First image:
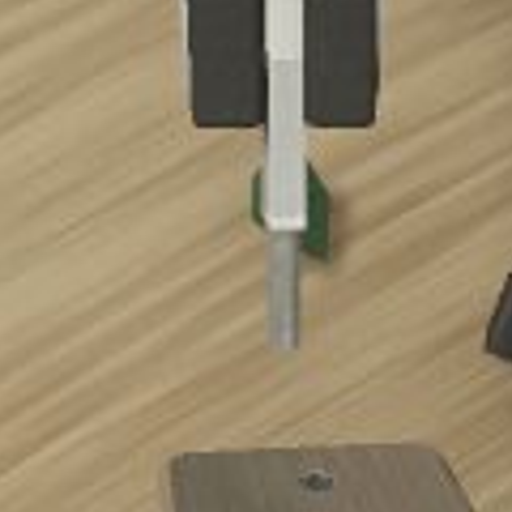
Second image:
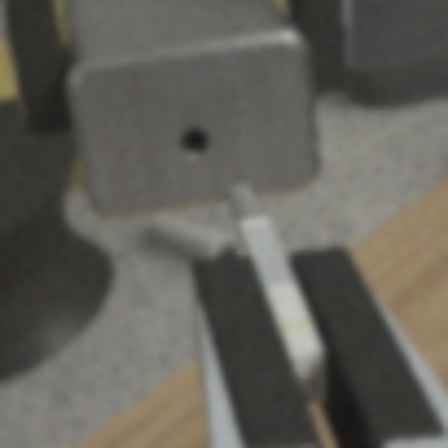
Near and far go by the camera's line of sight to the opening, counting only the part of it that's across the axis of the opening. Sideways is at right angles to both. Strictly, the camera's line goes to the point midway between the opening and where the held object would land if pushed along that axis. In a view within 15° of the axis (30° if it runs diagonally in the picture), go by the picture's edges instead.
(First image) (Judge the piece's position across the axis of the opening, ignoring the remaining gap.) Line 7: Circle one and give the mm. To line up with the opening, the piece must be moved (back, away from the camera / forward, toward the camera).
Forward, toward the camera, 1.9 mm
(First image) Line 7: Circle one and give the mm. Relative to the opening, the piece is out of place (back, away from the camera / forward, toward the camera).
Back, away from the camera, 1.9 mm
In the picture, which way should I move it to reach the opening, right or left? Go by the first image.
right
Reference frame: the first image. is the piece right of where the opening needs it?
no
